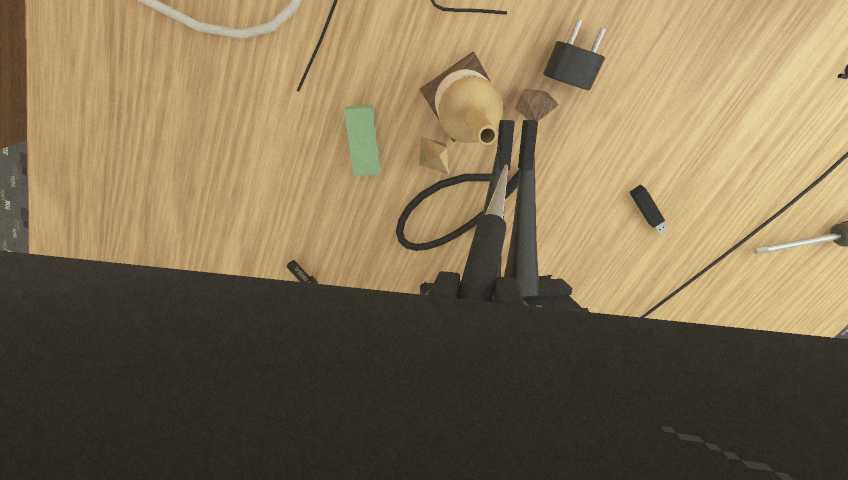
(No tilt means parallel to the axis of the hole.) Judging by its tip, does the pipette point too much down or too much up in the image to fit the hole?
up

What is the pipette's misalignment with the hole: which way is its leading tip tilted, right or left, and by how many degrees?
Right, 18 degrees

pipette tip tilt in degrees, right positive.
18

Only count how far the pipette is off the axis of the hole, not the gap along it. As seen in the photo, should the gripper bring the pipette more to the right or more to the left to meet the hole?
It should bring it more to the right.

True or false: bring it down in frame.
True
